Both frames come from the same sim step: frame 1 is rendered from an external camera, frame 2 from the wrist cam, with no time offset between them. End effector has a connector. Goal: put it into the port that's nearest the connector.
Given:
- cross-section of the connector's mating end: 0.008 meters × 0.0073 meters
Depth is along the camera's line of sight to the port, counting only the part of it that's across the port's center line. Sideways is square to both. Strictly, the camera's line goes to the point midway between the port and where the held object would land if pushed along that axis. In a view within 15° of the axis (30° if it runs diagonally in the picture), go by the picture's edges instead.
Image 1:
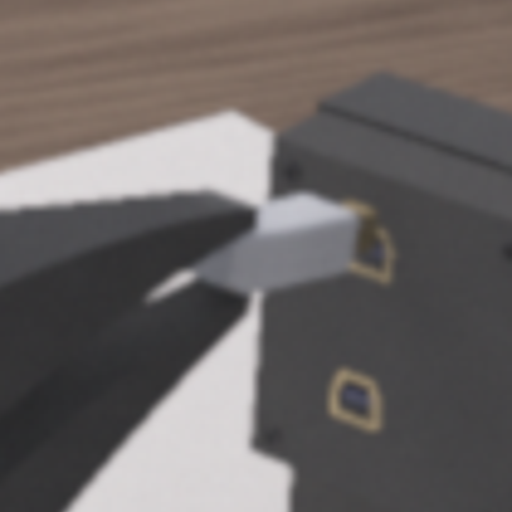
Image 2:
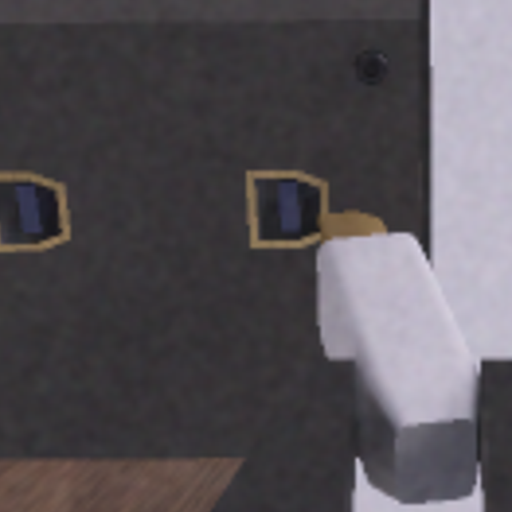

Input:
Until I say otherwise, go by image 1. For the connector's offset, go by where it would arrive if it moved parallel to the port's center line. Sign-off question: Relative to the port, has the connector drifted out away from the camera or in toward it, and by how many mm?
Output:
In toward the camera, 6.2 mm

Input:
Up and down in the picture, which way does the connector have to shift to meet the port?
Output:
Down

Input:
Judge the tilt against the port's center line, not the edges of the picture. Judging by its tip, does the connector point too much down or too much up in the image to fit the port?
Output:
down

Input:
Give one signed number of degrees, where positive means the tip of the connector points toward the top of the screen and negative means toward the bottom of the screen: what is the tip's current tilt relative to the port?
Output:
-9

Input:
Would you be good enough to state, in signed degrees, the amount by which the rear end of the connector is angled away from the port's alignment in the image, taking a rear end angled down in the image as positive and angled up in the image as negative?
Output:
-9°

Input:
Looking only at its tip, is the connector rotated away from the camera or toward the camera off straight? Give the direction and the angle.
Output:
Away from the camera, 8°
